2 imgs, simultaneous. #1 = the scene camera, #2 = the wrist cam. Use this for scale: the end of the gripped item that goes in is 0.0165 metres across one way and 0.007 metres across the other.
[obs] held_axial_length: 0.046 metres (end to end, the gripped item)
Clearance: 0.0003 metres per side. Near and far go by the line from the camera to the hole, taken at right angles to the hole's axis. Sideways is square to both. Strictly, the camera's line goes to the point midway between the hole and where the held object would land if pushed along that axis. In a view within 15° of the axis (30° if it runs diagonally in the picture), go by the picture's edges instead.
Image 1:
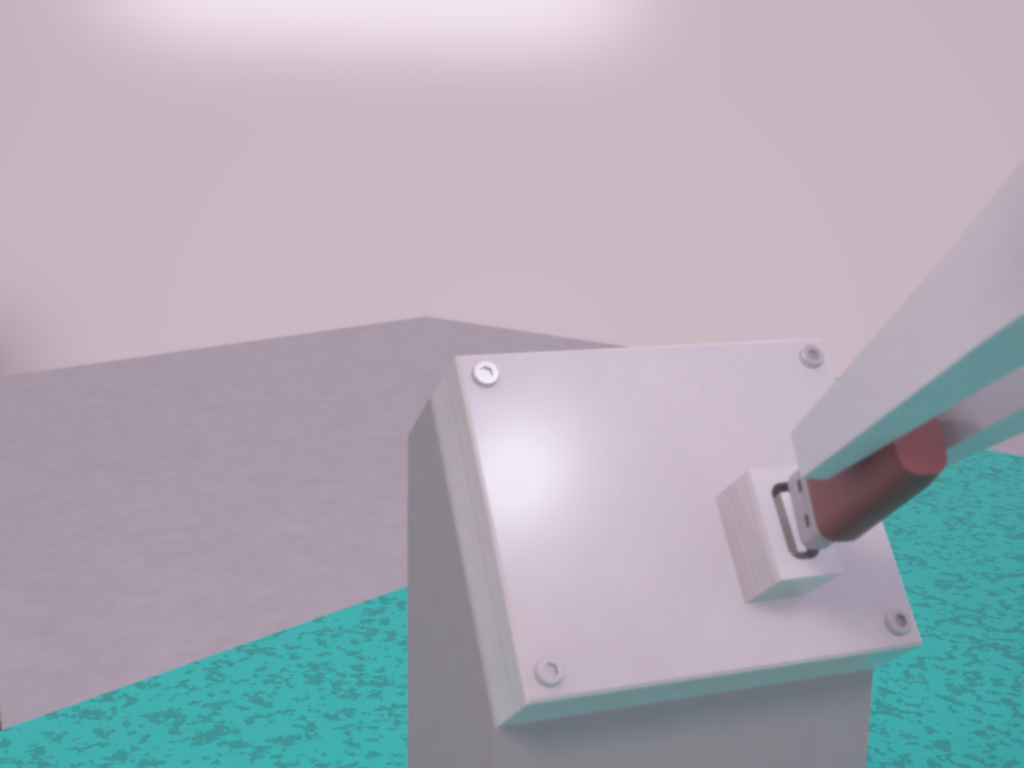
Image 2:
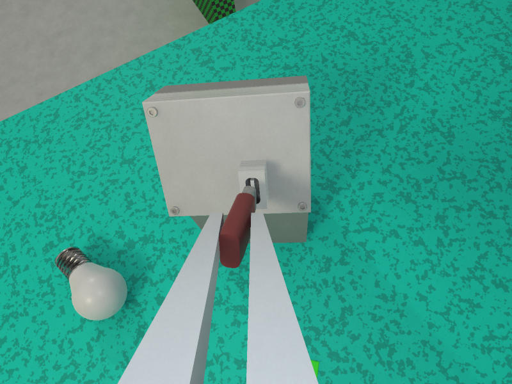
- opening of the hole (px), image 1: (795, 520)
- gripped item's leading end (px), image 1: (809, 511)
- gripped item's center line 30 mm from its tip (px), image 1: (873, 456)
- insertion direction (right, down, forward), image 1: [-0.30, 0.44, 0.85]
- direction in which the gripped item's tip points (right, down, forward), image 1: [-0.19, 0.42, 0.89]
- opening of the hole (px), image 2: (253, 191)
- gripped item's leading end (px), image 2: (250, 198)
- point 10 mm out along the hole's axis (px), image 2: (251, 199)
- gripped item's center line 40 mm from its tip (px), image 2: (232, 243)
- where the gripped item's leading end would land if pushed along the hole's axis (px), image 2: (251, 192)
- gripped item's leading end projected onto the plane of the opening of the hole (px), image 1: (791, 523)

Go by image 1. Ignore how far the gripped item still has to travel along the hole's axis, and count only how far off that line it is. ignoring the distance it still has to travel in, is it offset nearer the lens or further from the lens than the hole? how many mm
nearer the lens, 1 mm

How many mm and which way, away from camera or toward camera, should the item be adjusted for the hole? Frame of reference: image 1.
1 mm away from the camera.

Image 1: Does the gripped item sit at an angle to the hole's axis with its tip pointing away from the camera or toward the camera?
away

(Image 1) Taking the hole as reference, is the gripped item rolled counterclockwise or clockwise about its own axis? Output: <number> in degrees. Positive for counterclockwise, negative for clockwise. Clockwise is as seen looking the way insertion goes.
-5
